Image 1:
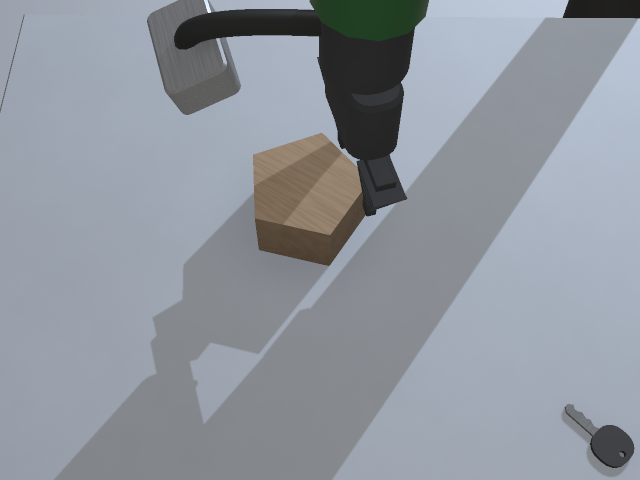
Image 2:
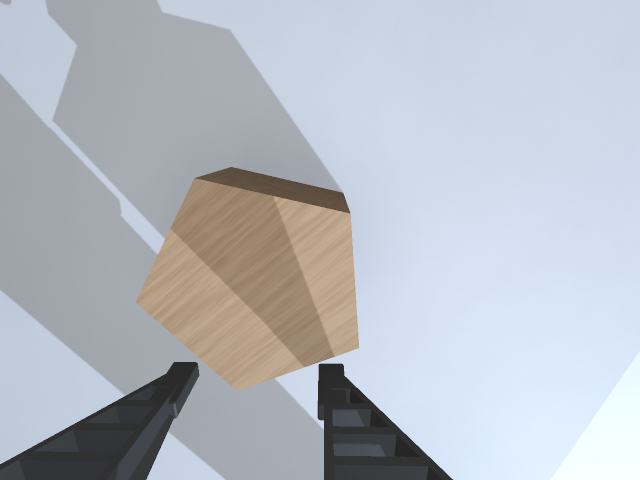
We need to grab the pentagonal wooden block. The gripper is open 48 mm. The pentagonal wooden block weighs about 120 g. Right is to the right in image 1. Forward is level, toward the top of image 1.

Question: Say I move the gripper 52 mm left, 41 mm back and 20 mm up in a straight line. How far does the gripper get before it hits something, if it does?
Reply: About 4 mm
